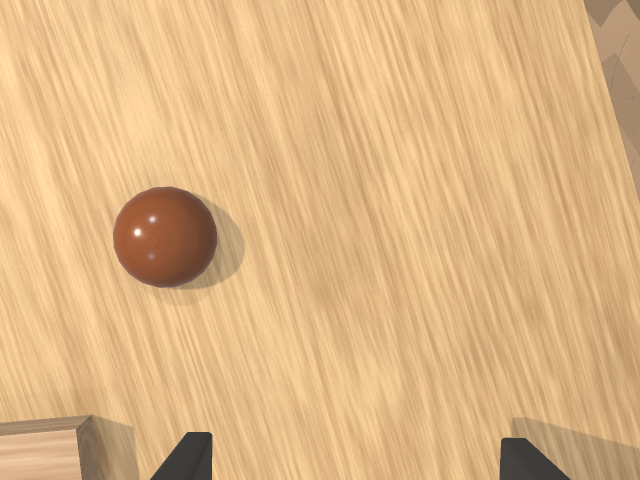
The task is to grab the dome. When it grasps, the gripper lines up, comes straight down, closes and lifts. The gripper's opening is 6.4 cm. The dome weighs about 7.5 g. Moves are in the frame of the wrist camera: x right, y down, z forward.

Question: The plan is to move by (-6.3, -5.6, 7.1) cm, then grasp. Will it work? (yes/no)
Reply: yes
